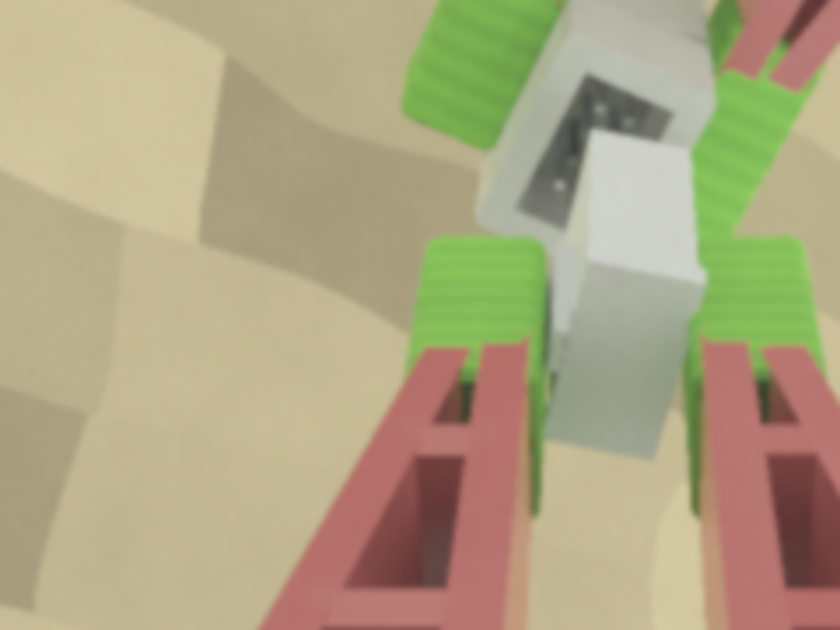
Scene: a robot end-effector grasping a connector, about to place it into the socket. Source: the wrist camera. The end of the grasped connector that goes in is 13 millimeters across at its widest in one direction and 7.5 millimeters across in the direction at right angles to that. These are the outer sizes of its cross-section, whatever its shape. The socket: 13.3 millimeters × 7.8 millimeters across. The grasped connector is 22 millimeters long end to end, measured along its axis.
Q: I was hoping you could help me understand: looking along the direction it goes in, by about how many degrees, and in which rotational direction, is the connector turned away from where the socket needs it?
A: 13° counterclockwise
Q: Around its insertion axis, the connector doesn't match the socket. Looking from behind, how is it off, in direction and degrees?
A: Counter-clockwise by 13°
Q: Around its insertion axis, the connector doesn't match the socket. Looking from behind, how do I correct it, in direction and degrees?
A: Clockwise by 13°
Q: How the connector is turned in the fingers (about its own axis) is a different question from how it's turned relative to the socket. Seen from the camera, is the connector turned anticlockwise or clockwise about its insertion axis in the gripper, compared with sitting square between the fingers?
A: Clockwise
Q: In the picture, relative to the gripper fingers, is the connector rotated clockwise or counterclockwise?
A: It's rotated clockwise.
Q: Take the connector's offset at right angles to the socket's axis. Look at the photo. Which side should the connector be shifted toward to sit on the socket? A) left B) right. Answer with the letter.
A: A
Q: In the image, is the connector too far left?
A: No
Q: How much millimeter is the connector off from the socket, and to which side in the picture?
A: 2 mm to the right
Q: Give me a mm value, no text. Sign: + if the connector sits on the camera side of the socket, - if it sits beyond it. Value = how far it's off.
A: -1
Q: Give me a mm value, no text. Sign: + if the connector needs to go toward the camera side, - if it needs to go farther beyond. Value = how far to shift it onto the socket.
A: 1
